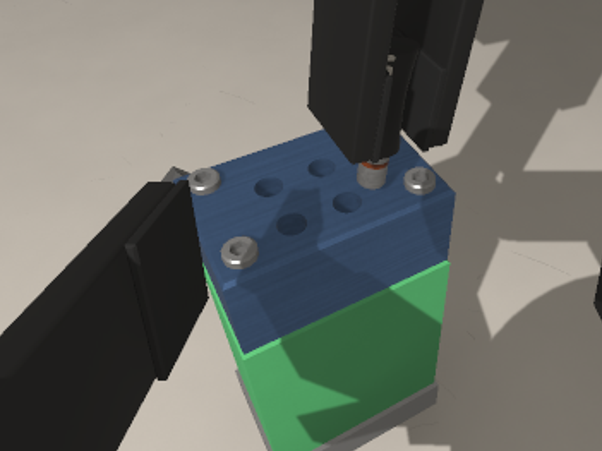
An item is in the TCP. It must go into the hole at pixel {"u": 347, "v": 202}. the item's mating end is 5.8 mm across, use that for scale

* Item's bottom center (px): x=370, y=180
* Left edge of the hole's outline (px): x=332, y=203
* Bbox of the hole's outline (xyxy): [332, 192, 361, 213]
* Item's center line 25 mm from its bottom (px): x=388, y=69
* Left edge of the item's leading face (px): x=356, y=179
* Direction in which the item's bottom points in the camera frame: [-0.15, 0.76, 0.64]
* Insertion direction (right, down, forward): [-0.01, 0.71, 0.70]
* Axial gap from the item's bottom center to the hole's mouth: 3.2 mm
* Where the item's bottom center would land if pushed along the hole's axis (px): x=370, y=191

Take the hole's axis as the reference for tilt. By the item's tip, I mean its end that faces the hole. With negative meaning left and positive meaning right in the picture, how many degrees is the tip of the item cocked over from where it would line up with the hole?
-8°

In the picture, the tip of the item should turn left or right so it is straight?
right

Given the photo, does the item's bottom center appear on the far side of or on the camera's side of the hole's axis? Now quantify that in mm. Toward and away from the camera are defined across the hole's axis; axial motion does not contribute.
Far side, 2.8 mm

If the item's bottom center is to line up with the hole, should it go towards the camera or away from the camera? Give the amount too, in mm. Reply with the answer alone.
Towards, 2.8 mm

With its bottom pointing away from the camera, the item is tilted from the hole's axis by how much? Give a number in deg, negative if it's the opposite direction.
-4

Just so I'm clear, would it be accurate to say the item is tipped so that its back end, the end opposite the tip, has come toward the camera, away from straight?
No
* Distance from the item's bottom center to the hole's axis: 5.7 mm
